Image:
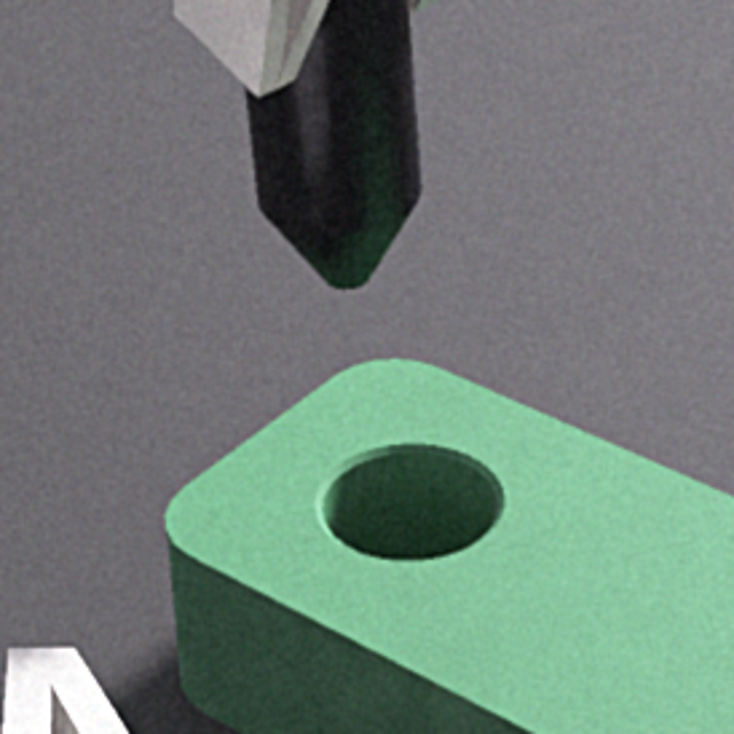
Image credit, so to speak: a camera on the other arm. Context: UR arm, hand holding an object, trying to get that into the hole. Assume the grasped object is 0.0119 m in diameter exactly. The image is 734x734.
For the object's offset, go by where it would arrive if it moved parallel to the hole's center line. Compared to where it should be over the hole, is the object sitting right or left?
left

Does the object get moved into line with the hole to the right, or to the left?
right

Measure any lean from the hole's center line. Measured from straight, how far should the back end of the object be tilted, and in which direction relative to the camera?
2°, toward the camera

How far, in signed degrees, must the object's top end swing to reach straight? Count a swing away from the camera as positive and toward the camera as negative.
-2°

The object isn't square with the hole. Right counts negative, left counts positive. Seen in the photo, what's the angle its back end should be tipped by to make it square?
-2°

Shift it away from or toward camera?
Away

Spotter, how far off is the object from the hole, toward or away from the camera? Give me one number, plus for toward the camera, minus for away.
+7.5 mm
